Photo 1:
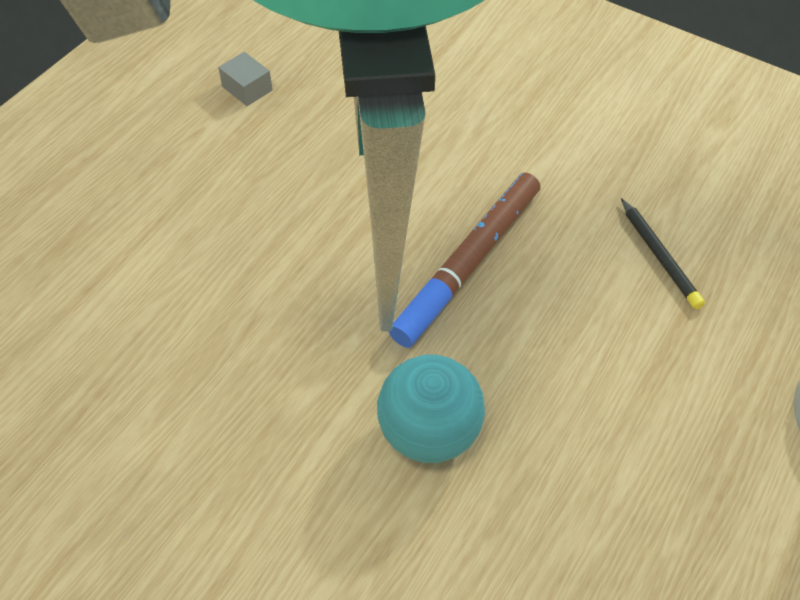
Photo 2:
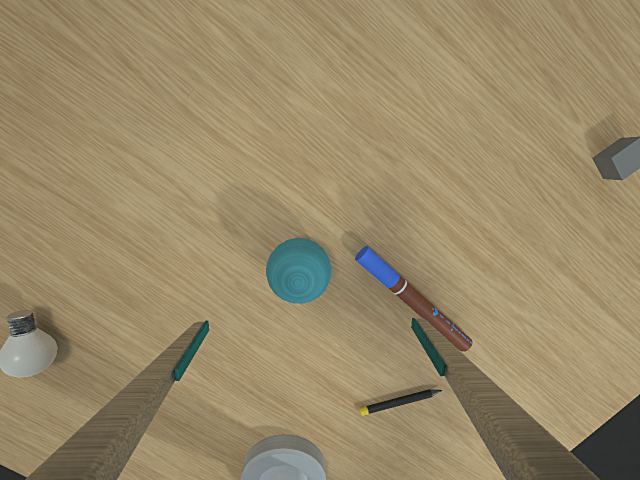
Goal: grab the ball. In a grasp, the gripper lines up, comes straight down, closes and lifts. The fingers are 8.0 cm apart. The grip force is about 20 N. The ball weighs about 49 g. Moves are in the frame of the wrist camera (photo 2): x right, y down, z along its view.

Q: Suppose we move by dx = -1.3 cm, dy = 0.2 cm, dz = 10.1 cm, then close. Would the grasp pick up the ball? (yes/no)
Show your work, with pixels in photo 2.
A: Open fingertips: [240, 288] and [351, 287]
Their height above the table: 6.1 cm
Way in: clear.
Between the pads: nothing. They close 0.8 cm short of it.
Answer: no
